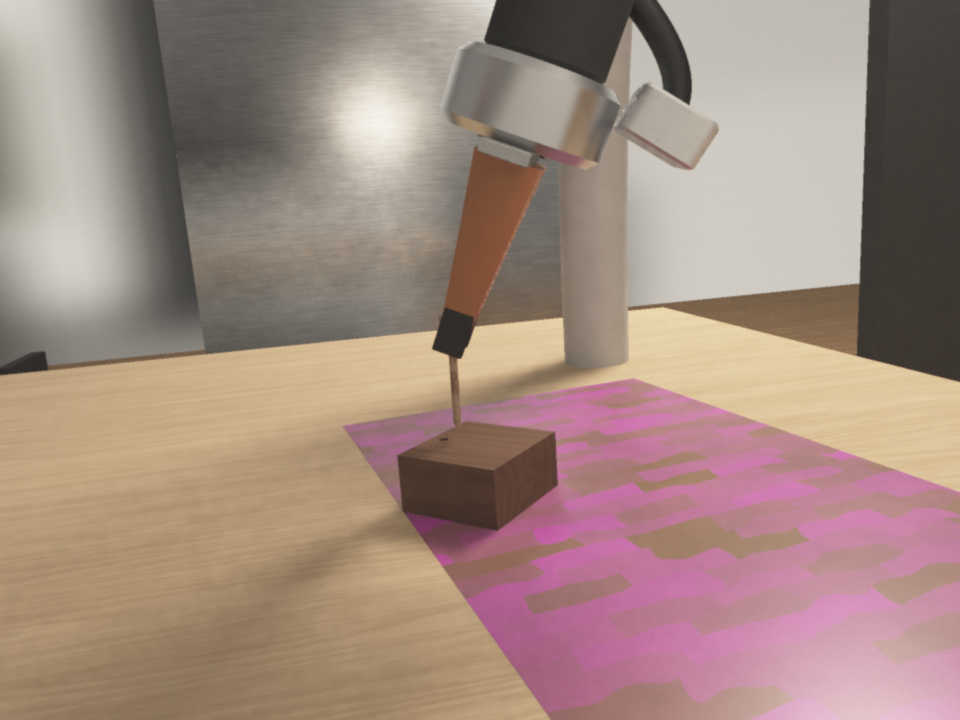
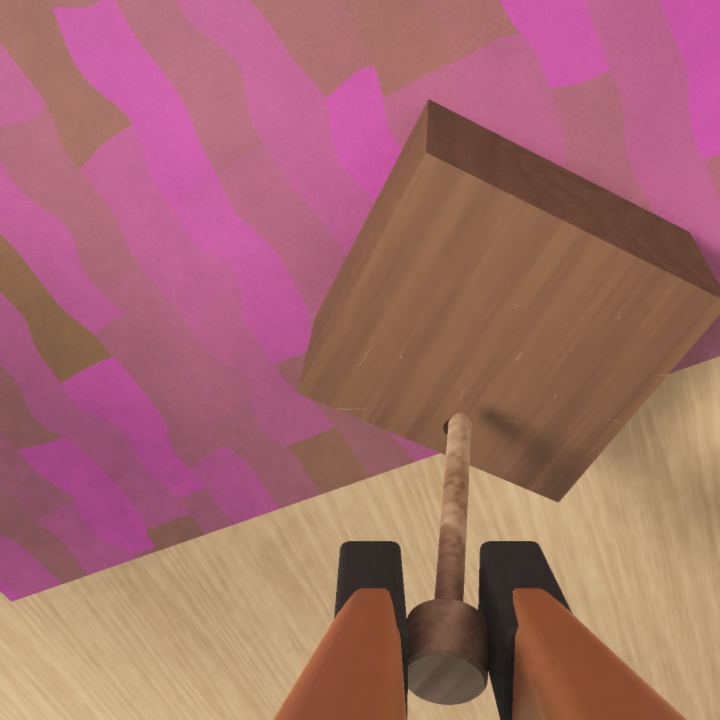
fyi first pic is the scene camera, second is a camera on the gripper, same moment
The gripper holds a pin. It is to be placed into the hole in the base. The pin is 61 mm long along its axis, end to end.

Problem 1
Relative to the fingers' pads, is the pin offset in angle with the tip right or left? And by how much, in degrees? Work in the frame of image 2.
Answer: 7° right
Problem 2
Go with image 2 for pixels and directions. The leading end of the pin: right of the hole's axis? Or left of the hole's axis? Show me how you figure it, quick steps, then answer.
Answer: Tip at (460, 416), hole at (455, 427)
Gap along the axis ≈ 6.8 mm
Pushed straight in, it lands at (459, 396)
Its miss has a component of 5.4 px right
Scale that way ≈ 4.79 px/mm
Offset = 5.4 / 4.79 = 1.1 mm
Final answer: Right
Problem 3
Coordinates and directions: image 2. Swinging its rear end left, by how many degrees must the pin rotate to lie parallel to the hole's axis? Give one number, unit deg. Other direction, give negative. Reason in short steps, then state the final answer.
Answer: Tip at (460, 416)
50 mm back along its center line: (447, 616)
If it were straight, that would be at (466, 617)
The difference has a component of 18.5 px left
At about 6.62 px/mm, that's 18.5 / 6.62 = 2.8 mm
Its rear end leans asin(2.8 / 50) = 3° that way, so its tip points right
Final answer: -3
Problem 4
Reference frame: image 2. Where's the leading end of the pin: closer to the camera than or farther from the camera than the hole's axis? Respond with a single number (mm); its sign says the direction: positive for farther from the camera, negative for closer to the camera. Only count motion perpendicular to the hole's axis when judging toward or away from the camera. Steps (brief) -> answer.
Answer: Image 2: tip at (460, 416), hole at (455, 427)
Image 1: tip at (457, 427), hole at (443, 439)
Let g be the gap along the axis, d the offset away from image 2's camera, and s the offset to the right in image 2
s ≈ 1.1 mm
In image 2 it looks -2.4 mm out along the axis: 0.62 g + 0.78 d = -2.4
In image 1 it looks 5.9 mm out along the axis: 0.95 g + 0.04 d - 0.3 s = 5.9
Solving: g = 6.9 mm, d = -8.6 mm
Final answer: -8.6
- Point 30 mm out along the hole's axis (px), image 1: (439, 385)
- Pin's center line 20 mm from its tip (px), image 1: (455, 390)
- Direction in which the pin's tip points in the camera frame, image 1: [0.06, 0.99, 0.15]
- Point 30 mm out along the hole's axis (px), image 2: (457, 529)
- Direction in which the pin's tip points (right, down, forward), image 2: [0.13, -0.56, 0.82]
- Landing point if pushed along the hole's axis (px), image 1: (458, 439)
